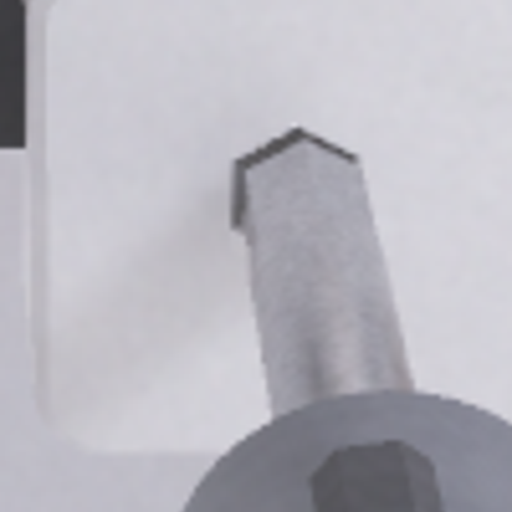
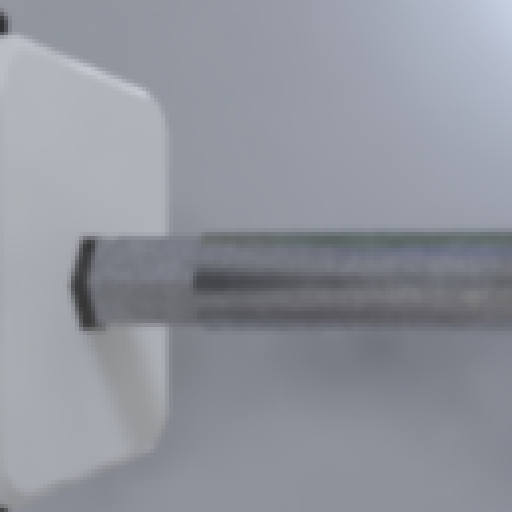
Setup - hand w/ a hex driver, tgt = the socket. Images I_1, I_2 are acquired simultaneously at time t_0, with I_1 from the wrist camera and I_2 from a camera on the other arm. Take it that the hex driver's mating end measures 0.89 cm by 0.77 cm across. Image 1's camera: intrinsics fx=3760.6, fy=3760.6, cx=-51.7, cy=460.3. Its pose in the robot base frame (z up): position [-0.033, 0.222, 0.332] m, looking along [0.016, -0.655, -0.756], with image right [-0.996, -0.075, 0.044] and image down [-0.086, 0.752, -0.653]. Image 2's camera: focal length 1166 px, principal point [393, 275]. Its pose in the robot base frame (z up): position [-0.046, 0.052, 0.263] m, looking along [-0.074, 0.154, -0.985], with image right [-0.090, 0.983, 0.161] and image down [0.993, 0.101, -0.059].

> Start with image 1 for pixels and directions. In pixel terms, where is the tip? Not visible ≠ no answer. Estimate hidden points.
[301, 194]
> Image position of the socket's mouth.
[295, 193]
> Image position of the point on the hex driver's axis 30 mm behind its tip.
[351, 440]
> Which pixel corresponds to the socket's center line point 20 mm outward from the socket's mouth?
[327, 339]
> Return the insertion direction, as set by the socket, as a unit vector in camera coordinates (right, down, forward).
[-0.02, -0.52, 0.86]
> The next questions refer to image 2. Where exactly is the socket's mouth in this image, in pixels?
[93, 284]
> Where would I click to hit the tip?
[99, 280]
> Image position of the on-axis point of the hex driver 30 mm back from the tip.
[430, 281]
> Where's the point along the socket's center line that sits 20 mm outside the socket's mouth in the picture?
[308, 285]
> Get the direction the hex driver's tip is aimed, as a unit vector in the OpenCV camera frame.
[-0.99, 0.00, 0.11]
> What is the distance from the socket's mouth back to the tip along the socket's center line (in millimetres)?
0.7 mm
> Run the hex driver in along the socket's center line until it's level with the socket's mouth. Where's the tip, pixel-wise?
[92, 280]
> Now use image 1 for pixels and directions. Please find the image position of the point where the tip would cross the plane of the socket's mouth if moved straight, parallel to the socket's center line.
[300, 189]
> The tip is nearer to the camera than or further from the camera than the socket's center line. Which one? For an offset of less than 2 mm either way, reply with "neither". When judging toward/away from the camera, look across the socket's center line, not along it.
neither
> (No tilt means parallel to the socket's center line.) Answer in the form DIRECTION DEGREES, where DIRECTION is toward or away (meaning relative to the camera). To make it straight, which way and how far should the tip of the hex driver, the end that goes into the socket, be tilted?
away 2
